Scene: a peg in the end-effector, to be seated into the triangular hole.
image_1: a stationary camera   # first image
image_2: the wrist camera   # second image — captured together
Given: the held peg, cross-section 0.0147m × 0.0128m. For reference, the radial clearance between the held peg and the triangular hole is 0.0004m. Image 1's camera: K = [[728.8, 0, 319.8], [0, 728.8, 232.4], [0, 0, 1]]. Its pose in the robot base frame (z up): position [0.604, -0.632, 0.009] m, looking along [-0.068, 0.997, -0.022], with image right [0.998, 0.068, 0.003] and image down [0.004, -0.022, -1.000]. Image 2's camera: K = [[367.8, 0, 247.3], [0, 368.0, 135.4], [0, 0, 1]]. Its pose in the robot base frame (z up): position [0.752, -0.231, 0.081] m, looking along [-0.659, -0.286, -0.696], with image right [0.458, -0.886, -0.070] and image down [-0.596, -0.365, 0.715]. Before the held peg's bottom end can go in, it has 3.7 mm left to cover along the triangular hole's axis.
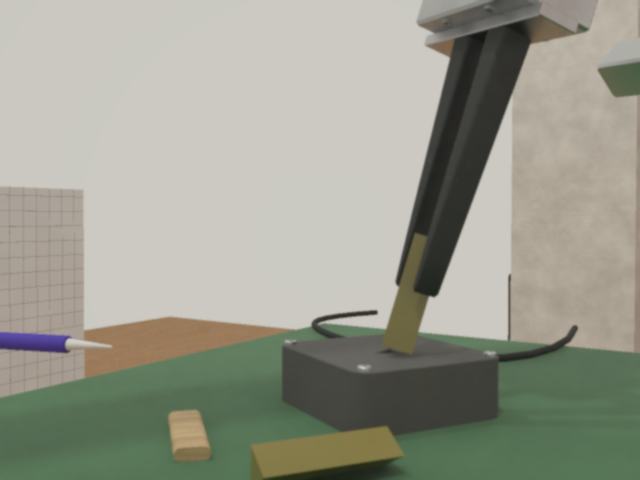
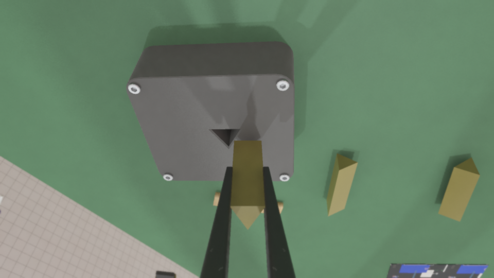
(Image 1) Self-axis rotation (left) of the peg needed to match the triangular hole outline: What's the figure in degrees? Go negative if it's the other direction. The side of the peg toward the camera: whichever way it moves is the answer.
-4

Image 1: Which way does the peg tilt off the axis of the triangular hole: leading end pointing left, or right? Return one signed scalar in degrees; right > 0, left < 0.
-17

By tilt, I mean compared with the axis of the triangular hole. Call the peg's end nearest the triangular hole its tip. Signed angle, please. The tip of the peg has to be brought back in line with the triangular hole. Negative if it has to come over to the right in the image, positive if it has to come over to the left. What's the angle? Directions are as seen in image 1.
-17°

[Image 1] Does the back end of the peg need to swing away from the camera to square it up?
No

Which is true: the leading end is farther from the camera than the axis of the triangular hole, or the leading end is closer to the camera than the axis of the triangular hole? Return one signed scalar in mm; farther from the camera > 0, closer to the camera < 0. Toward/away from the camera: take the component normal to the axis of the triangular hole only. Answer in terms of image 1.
-12.3

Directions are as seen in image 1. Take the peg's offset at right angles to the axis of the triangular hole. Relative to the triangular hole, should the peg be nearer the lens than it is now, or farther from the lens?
Farther
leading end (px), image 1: (396, 348)
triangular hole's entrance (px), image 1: (391, 351)
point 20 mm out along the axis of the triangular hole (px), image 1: (392, 310)
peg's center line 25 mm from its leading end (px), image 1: (411, 297)
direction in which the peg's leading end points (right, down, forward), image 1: [-0.29, 0.96, -0.03]
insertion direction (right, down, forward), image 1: [0.00, 1.00, 0.02]
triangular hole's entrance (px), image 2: (226, 136)
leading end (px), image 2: (247, 147)
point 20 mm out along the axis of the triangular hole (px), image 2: (222, 164)
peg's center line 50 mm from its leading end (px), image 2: (247, 207)
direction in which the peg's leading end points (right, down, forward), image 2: [0.00, -0.48, 0.87]
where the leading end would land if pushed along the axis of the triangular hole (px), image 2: (248, 142)
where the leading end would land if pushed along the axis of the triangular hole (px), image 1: (396, 356)

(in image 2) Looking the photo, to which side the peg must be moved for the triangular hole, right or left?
Left
